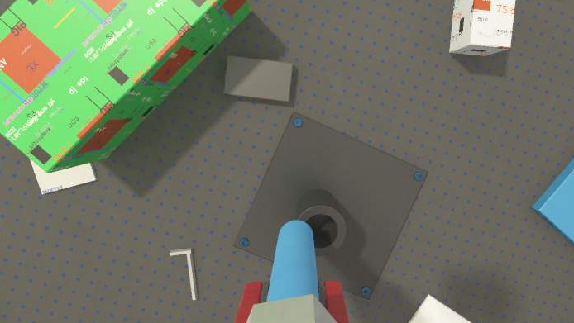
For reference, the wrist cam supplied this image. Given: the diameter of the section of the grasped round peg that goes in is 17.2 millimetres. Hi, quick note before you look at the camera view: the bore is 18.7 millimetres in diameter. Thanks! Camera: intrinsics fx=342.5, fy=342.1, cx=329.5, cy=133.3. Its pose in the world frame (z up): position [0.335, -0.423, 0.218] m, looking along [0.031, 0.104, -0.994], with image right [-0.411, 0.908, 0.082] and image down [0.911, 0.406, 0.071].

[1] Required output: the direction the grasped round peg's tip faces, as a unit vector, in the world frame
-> [0.00, 0.00, -1.00]
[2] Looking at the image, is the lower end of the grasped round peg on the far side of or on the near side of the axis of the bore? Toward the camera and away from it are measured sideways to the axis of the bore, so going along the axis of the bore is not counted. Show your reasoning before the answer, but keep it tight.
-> Tip at x=296, y=235, bore at x=320, y=231
Gap along the axis ≈ 8.8 mm
Pushed straight in, it lands at x=296, y=229
Its miss has a component of 3.7 px to the near side
Scale that way ≈ 1.84 px/mm
Offset = 3.7 / 1.84 = 2.0 mm
Answer: Near side
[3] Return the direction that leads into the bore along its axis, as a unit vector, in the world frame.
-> [0.00, 0.00, -1.00]
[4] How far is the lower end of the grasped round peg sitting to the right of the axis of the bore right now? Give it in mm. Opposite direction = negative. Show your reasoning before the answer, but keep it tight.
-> Tip at x=296, y=235, bore at x=320, y=231
Gap along the axis ≈ 8.8 mm
Pushed straight in, it lands at x=296, y=229
Its miss has a component of 24.1 px left
Scale that way ≈ 1.9 px/mm
Offset = 24.1 / 1.9 = 12.7 mm
Answer: -12.7
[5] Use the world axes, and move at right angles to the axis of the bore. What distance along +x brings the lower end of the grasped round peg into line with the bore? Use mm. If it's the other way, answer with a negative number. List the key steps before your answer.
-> Move right ≈ 12.7 mm, along [-0.46, 0.89, 0.00]
Move to the far side ≈ 2.0 mm, along [0.89, 0.46, 0.00]
x: 12.7 × -0.46 + 2.0 × 0.89 = -4.1 mm
Answer: -4.1
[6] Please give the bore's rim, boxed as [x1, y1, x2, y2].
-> [302, 214, 338, 248]
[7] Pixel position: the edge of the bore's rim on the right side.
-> x=338, y=229
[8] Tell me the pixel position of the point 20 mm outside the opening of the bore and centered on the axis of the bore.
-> x=322, y=246
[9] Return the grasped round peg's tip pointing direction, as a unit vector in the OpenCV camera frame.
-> [-0.08, -0.07, 0.99]
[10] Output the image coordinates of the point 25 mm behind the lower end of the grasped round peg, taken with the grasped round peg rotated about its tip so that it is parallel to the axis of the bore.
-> x=295, y=256
